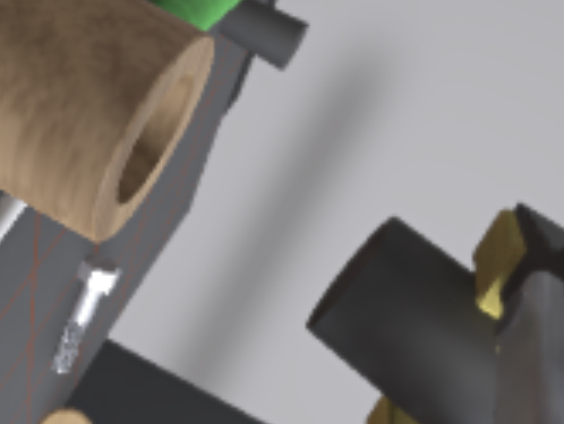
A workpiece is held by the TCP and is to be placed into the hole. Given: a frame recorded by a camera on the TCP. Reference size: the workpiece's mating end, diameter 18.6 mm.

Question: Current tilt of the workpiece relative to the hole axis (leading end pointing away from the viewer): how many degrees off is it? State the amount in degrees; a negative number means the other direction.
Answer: -3

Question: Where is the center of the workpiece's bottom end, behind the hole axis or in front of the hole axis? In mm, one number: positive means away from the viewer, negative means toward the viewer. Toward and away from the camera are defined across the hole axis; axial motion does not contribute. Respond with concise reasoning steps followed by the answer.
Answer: Leading end at (349, 271), hole at (155, 139)
Gap along the axis ≈ 29.8 mm
Pushed straight in, it lands at (131, 151)
Its miss has a component of 15.6 px toward the viewer
Scale that way ≈ 1.71 px/mm
Offset = 15.6 / 1.71 = 9.1 mm
Answer: -9.1

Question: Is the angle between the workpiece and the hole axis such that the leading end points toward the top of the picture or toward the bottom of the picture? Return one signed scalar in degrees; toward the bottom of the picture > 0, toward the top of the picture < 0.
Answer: -9
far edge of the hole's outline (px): (167, 146)
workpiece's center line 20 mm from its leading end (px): (476, 371)
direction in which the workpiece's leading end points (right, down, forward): [-0.77, -0.60, -0.22]
